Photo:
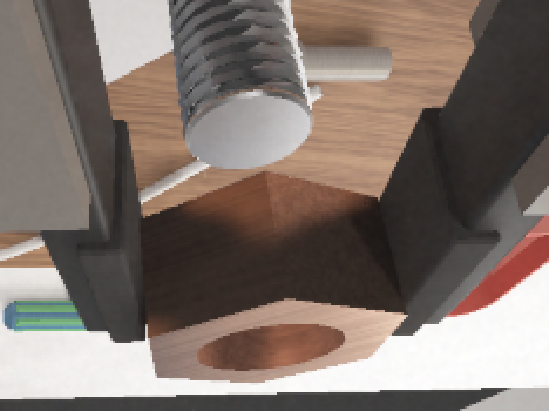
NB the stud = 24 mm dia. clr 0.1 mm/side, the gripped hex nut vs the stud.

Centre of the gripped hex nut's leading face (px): (252, 238)
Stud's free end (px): (249, 135)
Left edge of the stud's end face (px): (190, 147)
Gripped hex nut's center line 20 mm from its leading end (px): (269, 347)
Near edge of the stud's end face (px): (243, 98)
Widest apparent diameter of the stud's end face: 122 px
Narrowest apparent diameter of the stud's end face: 70 px
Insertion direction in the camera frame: [-0.08, -0.90, 0.43]
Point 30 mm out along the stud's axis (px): (275, 289)
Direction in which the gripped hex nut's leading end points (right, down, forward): [-0.08, -0.90, 0.43]
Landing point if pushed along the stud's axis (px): (239, 155)

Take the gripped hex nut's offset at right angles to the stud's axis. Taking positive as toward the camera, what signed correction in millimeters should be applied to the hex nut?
+6 mm
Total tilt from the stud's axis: 0°
